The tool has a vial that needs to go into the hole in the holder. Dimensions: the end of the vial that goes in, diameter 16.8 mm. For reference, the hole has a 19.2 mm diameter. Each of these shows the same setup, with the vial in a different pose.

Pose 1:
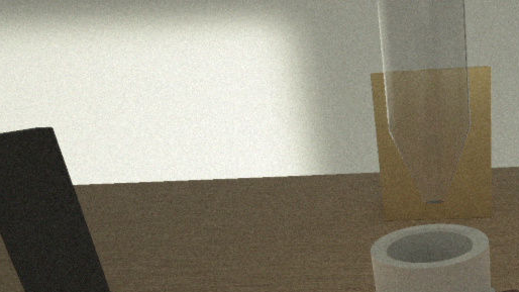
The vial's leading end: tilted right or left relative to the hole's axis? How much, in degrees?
Left, 0.9°

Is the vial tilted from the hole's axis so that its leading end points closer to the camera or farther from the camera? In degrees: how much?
Closer, 7.9°

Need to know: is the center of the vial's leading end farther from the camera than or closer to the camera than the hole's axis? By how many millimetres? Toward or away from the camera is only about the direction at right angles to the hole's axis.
0 mm

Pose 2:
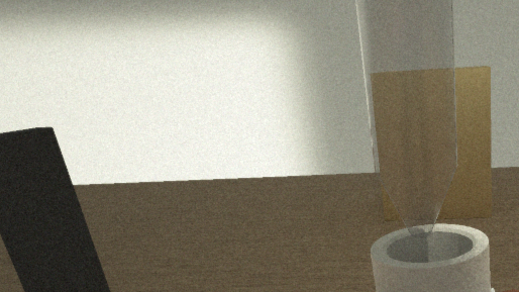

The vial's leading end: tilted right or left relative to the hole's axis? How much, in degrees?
Left, 1.4°

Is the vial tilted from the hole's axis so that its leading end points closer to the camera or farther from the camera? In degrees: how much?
Farther, 4.5°

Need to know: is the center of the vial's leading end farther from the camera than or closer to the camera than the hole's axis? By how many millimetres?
Closer, 1 mm

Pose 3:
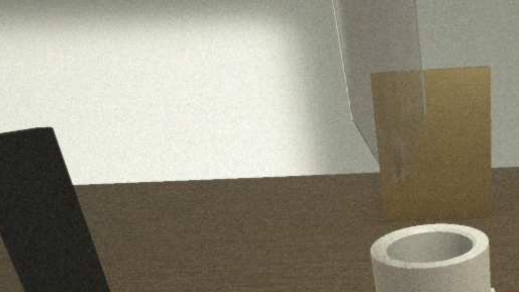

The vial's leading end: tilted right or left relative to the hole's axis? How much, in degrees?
Right, 0.7°

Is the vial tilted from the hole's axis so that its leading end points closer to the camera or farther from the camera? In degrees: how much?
Farther, 4.5°

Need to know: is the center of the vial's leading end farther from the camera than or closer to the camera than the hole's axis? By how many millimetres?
Farther, 15 mm

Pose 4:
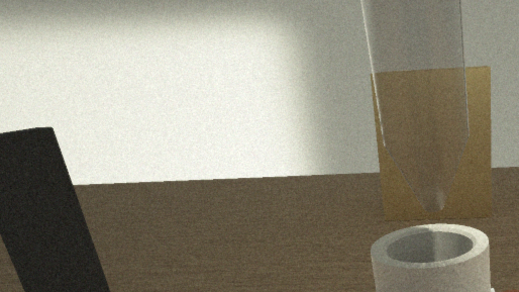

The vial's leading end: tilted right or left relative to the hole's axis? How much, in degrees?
Right, 1.3°

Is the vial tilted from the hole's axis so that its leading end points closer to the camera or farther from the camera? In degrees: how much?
Farther, 9.3°

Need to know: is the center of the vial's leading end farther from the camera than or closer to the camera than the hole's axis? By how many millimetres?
Closer, 1 mm

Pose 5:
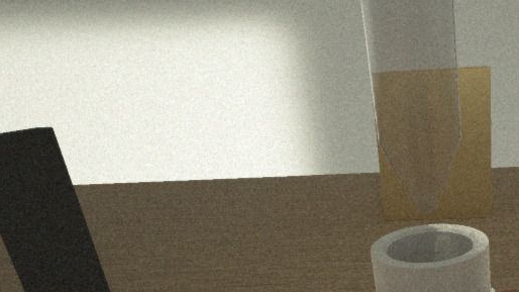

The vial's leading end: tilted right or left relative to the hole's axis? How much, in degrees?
0.0°

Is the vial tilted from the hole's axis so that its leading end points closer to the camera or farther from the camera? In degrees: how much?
0.0°

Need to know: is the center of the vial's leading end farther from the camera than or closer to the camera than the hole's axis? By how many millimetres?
0 mm

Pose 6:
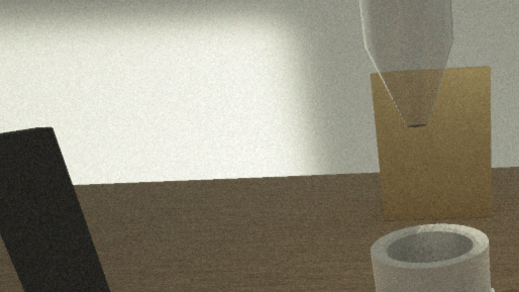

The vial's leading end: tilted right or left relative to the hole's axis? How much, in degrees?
0.0°

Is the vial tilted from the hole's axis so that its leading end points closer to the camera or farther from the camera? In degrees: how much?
0.0°

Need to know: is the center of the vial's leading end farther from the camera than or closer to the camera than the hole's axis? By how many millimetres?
Farther, 1 mm

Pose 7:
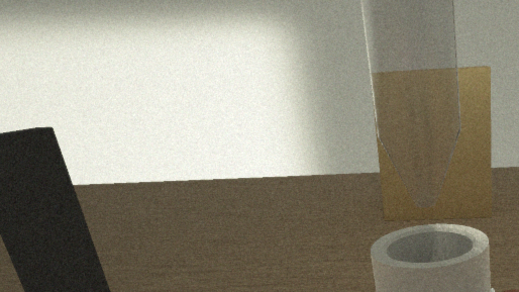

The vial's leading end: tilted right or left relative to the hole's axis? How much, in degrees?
0.0°

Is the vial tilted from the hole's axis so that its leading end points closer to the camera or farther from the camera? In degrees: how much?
0.0°

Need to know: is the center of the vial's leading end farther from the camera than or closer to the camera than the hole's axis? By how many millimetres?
0 mm

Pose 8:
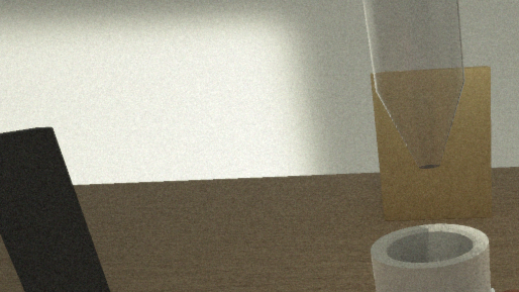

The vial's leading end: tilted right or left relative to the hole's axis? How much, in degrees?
Right, 1.5°

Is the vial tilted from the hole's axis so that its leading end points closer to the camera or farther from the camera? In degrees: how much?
Closer, 1.9°

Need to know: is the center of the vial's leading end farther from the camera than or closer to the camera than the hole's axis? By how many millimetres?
Closer, 4 mm
